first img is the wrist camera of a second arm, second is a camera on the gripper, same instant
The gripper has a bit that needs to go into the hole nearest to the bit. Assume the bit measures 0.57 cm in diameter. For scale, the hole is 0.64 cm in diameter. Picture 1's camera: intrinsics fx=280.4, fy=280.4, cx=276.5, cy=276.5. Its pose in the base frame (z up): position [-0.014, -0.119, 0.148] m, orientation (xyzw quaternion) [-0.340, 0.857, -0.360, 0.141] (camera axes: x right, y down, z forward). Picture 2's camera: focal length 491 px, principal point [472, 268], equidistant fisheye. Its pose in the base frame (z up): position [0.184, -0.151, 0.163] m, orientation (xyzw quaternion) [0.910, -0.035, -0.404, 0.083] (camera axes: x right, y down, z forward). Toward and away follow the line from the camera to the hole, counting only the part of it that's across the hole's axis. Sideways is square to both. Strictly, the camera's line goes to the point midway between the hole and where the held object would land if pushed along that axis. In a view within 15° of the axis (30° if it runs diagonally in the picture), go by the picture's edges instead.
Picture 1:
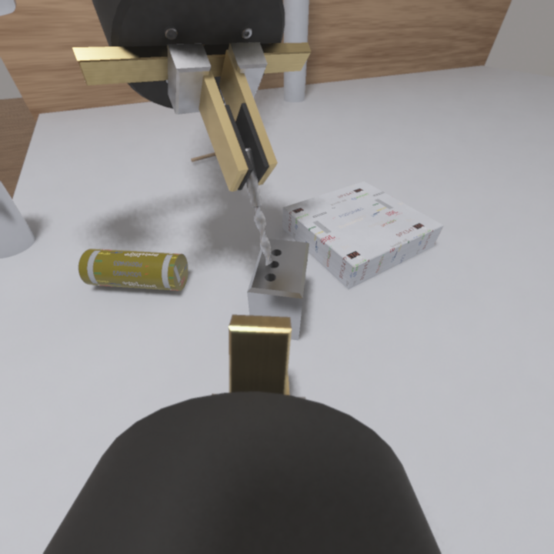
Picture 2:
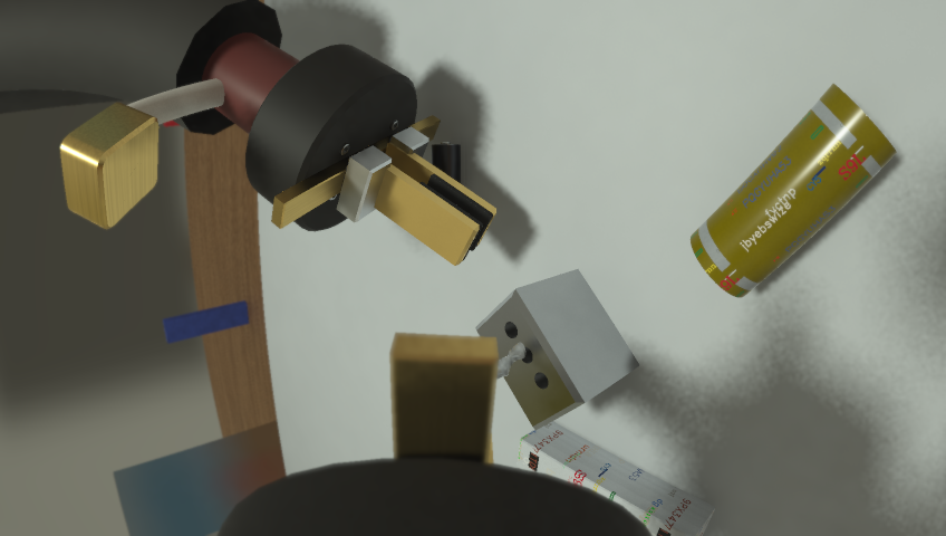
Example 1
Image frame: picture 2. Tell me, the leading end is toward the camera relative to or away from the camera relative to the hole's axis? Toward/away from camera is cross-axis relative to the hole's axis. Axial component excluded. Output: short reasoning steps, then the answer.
Picture 2: leading end at [522, 349], hole at [526, 355]
Picture 1: leading end at [268, 263], hole at [273, 264]
Let g be the gap along the axis, d the offset away from picture 2's camera, and s the offset downward in picture 2
s ≈ -2.5 mm
In picture 2 it looks 0.4 mm out along the axis: 0.72 g + 0.69 d + 0.01 s = 0.4
In picture 1 it looks -2.8 mm across the axis (right is positive): 0.94 d + 0.33 s = -2.8
Solving: g = 2.6 mm, d = -2.1 mm
So: Toward

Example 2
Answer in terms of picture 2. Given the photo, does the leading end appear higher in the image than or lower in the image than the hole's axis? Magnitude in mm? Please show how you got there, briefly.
Leading end at [522, 349], hole at [526, 355]
Gap along the axis ≈ 2.6 mm
Pushed straight in, it lands at [527, 347]
Its miss has a component of 7.0 px up in the image
Scale that way ≈ 2.79 px/mm
Offset = 7.0 / 2.79 = 2.5 mm
So: 2.5 mm higher

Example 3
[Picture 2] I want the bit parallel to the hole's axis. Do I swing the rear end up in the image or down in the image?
Up

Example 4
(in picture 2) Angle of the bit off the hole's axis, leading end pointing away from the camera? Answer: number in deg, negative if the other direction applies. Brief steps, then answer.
Leading end at [522, 349]
10 mm back along its center line: [510, 360]
If it were straight, that would be at [502, 357]
The difference has a component of 4.9 px toward the camera
At about 1.98 px/mm, that's 4.9 / 1.98 = 2.5 mm
Its rear end leans asin(2.5 / 10) = 14° that way, so its leading end points away from the camera
So: 14
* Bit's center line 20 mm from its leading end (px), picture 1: [261, 229]
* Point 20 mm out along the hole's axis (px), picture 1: [273, 235]
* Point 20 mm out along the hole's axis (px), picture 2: [486, 373]
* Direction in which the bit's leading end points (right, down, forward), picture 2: [0.48, -0.24, 0.84]
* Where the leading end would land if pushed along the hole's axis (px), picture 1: [268, 266]
